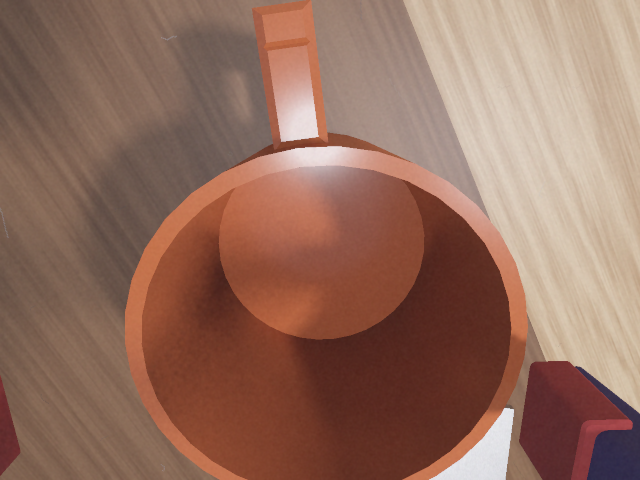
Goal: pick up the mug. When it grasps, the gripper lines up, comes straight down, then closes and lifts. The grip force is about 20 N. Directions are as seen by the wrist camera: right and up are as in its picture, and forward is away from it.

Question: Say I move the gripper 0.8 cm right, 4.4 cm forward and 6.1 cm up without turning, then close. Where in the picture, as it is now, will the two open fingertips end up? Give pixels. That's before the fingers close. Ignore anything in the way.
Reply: [146, 148] and [478, 143]

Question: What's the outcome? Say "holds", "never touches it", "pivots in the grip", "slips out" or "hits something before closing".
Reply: holds

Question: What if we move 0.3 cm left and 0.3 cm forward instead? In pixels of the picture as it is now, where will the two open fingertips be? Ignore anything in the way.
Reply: [10, 406] and [501, 397]

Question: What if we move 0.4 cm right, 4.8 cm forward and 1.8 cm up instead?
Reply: [139, 289] and [461, 284]

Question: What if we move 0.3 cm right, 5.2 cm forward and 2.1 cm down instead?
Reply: [143, 409] and [454, 403]

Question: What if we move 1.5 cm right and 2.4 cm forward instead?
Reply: [142, 373] and [535, 366]
